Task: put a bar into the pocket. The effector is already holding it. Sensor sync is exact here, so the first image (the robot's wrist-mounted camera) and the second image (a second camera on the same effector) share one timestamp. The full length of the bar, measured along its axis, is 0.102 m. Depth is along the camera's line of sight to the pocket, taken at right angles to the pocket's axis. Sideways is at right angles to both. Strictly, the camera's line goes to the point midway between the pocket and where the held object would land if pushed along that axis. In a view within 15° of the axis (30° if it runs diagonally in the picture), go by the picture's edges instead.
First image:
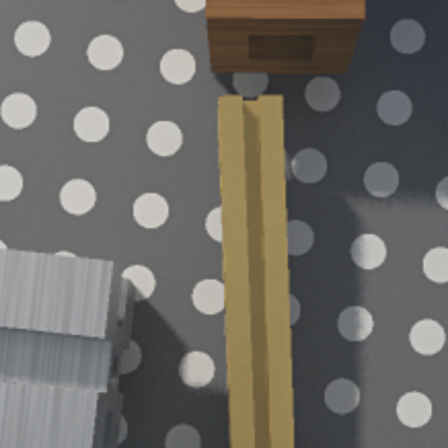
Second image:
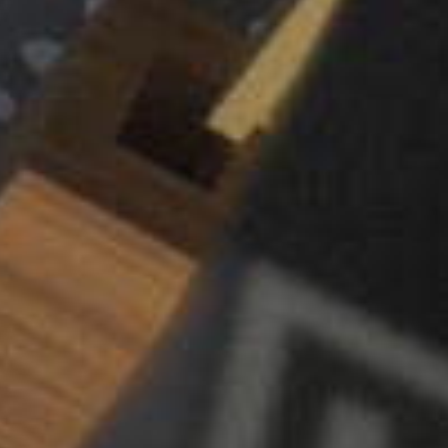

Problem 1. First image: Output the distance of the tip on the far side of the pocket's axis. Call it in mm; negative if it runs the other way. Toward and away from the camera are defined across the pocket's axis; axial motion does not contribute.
-0.4
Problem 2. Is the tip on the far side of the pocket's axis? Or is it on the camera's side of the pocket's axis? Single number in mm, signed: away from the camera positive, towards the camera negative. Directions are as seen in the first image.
-0.4
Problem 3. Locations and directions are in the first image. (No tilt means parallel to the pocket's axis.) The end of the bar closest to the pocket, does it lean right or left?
It leans left.
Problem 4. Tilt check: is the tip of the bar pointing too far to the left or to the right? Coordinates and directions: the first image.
left
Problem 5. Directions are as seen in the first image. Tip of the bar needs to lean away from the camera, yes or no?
Yes
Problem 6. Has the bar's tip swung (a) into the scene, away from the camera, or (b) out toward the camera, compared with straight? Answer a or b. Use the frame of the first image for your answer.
b
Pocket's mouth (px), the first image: (281,48)
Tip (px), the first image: (248,103)
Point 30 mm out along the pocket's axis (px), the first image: (282,231)
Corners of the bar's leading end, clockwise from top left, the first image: (218,96), (282,95), (276,111), (217,112)
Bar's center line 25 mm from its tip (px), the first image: (254,258)
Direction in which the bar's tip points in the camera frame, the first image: [-0.04, -1.00, -0.04]
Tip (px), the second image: (271,108)
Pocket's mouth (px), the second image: (184,121)
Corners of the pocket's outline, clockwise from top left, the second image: (158,50), (251,103), (212,195), (114,141)
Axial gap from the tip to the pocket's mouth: 9.3 mm
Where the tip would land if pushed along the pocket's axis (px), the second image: (231,150)
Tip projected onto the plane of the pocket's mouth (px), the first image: (248,47)
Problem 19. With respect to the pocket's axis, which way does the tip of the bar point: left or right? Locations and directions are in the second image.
Right
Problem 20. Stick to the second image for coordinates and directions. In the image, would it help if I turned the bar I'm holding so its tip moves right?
No
